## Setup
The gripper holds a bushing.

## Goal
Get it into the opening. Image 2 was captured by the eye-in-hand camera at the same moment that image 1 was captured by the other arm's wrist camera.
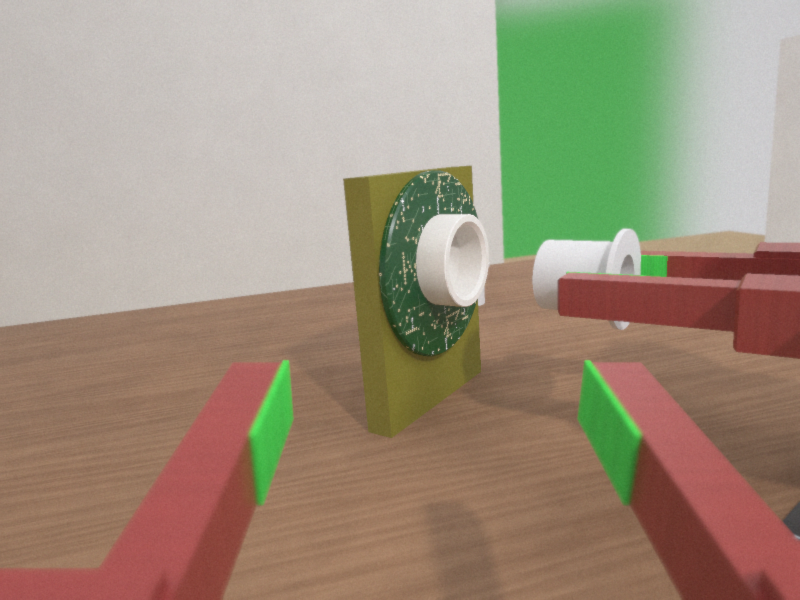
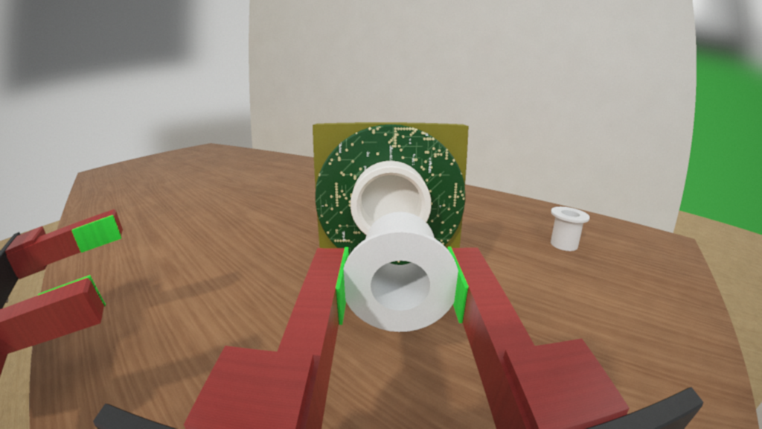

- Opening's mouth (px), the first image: (468, 261)
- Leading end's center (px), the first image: (547, 274)
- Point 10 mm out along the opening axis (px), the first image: (489, 261)
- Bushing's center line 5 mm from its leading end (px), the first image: (559, 275)
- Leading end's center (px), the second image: (399, 244)
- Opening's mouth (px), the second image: (391, 206)
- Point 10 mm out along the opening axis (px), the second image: (391, 212)
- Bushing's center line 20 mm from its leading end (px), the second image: (400, 269)
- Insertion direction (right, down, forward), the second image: [0.00, -0.34, 0.94]
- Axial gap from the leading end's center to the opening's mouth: 34 mm
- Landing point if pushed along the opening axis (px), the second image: (396, 215)
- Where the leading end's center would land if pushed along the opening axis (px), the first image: (472, 270)
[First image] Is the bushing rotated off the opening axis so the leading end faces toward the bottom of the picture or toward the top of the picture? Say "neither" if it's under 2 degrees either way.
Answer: neither
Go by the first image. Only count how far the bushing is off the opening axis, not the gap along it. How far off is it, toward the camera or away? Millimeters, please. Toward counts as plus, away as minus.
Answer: -4 mm
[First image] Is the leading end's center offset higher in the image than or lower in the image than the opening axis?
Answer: Lower
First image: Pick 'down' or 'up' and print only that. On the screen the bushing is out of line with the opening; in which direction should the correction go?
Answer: up
